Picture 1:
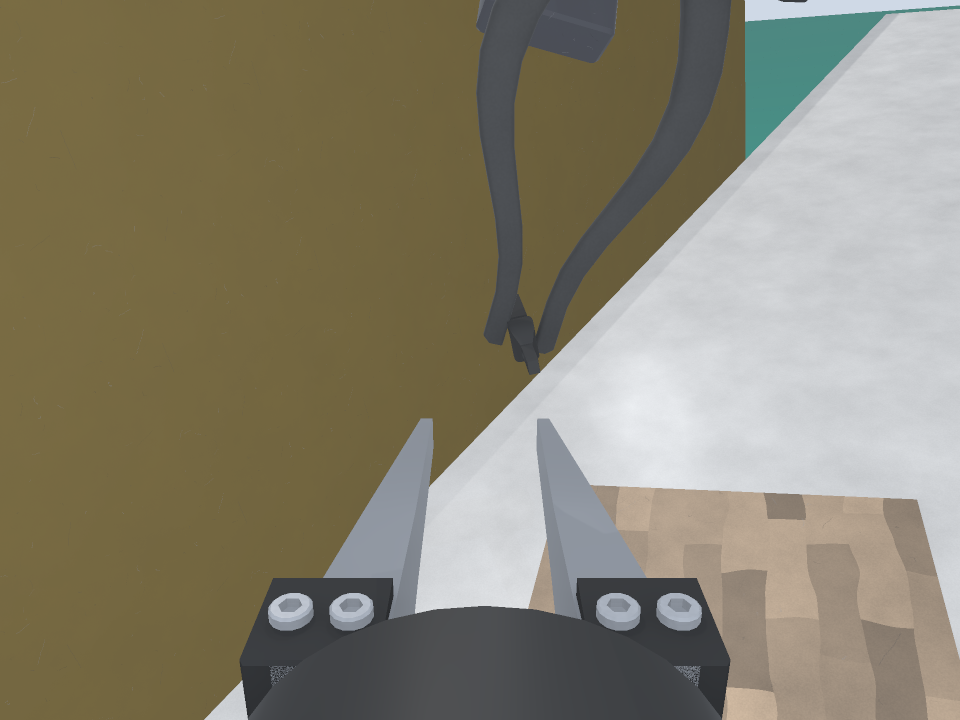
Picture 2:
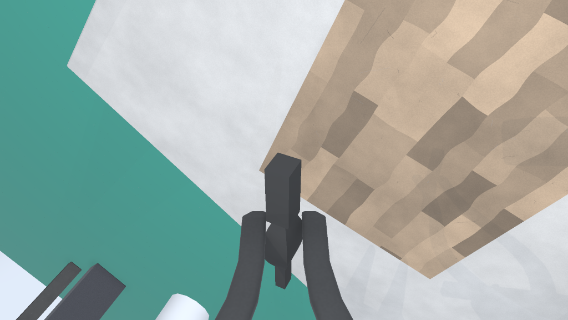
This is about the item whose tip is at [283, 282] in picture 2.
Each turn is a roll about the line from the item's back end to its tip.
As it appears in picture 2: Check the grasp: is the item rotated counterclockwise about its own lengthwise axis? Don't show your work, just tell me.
No
